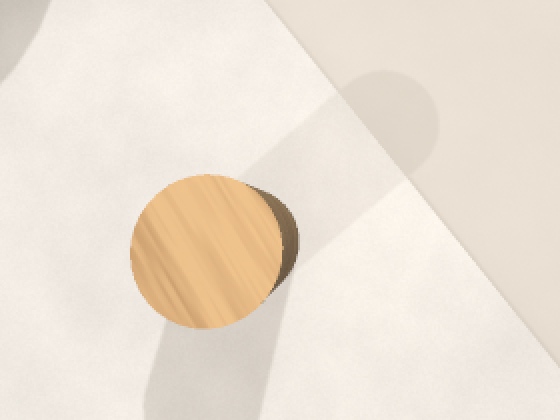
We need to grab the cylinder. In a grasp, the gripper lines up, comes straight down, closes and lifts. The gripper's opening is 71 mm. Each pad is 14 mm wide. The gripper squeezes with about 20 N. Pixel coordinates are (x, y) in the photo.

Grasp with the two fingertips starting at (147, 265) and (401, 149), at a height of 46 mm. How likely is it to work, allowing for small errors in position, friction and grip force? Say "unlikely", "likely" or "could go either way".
could go either way
